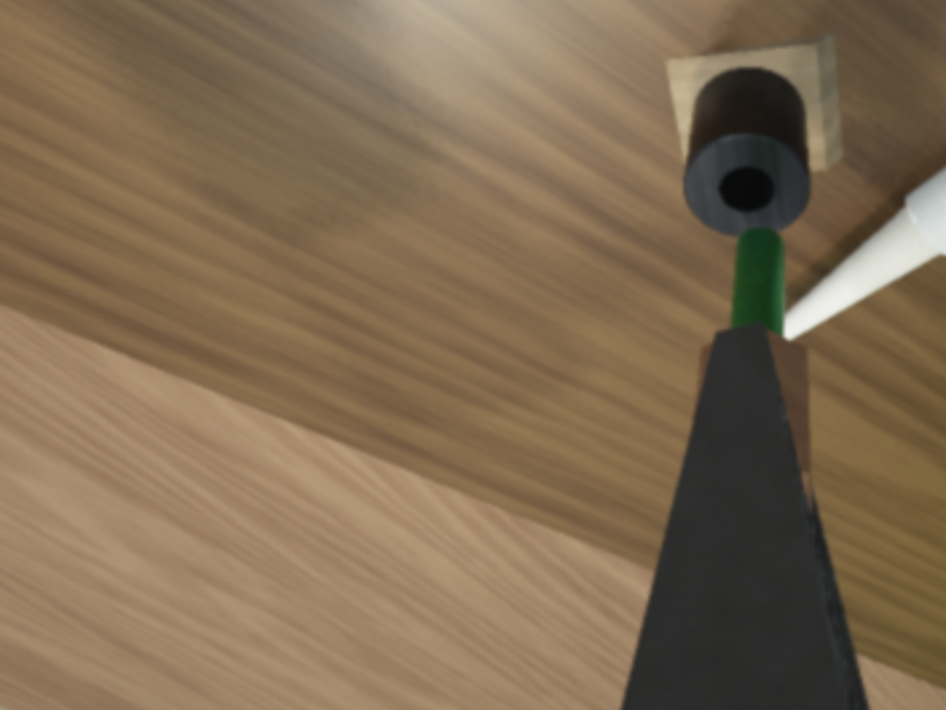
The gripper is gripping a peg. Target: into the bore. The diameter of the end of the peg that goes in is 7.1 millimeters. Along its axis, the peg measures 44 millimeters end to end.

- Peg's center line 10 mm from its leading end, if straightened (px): [760, 293]
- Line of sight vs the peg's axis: 37 degrees
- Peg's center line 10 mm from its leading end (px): [758, 291]
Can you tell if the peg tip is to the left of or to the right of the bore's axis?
Right
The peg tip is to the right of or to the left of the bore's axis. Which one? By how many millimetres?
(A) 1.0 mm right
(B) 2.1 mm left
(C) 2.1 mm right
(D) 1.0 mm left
C
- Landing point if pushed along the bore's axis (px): [760, 215]
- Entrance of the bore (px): [746, 189]
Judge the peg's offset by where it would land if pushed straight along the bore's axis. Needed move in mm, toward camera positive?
4.8 mm
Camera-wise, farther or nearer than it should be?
Farther
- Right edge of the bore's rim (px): [775, 190]
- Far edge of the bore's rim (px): [746, 212]
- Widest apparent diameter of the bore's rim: 57 px
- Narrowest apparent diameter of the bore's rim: 46 px
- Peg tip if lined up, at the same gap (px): [746, 220]
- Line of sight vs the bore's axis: 36 degrees
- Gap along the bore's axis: 7.4 mm
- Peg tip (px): [760, 246]
